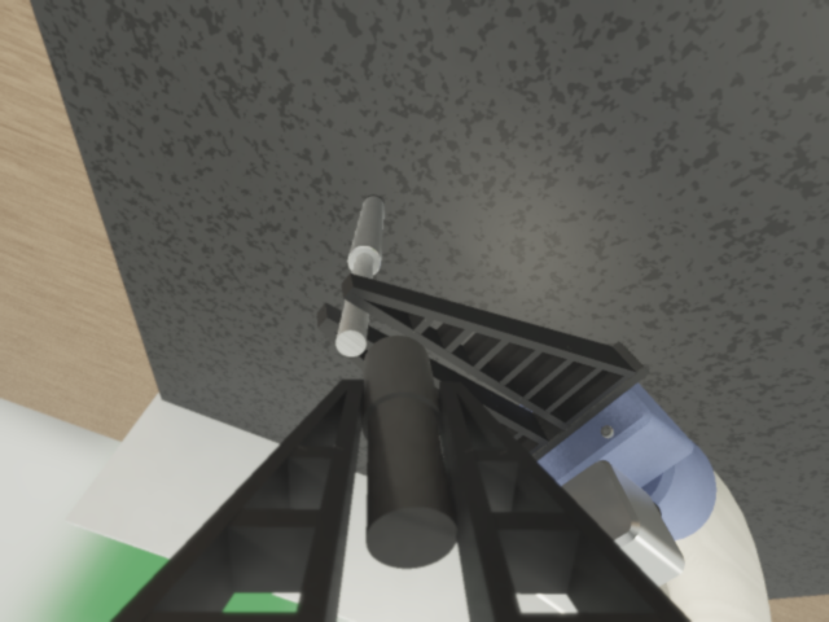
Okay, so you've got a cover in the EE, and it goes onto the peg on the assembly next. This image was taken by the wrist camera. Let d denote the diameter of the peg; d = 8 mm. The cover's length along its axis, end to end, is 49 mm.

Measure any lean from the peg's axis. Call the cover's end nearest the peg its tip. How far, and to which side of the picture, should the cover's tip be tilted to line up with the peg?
2° to the right
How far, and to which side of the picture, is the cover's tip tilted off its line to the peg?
2° to the left
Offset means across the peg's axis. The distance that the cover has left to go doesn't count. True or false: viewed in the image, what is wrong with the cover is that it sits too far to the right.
True
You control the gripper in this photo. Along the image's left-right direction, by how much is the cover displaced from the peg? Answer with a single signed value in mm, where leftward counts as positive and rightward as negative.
-12.3 mm
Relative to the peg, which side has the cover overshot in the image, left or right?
Right
